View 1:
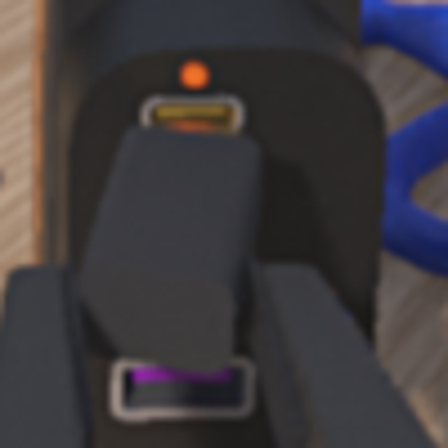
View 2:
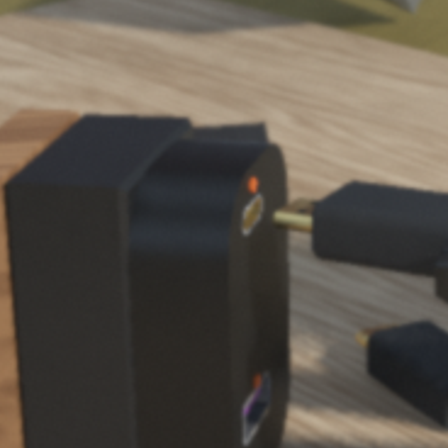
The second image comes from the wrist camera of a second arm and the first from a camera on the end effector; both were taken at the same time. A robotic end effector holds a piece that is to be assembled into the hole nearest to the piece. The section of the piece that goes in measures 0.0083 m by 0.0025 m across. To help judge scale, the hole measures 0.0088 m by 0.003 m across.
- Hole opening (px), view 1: (192,115)
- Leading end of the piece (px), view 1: (201,134)
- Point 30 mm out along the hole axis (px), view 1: (246,290)
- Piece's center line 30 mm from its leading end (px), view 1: (156,309)
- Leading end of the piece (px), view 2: (287,212)
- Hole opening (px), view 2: (252,214)
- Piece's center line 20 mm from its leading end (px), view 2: (422,232)
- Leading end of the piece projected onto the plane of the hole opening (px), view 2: (252,210)
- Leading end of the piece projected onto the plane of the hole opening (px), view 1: (193,109)
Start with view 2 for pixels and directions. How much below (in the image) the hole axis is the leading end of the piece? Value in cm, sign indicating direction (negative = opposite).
-0.06
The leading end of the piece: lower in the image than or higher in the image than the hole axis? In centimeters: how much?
Higher, 0.06 cm
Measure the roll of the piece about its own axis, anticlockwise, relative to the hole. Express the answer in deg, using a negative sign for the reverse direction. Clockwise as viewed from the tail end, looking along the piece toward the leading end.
0
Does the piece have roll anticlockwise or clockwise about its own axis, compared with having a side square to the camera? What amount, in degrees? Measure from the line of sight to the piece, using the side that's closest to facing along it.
Anticlockwise, 22°
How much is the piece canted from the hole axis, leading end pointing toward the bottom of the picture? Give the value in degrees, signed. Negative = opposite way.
-5
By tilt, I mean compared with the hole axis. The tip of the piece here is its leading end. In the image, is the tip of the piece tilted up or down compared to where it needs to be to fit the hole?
up
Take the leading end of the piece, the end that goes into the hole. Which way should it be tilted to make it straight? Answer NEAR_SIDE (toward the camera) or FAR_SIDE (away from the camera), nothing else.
NEAR_SIDE
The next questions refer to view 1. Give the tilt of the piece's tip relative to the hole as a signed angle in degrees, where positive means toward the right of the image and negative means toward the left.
+14°
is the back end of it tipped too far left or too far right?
left
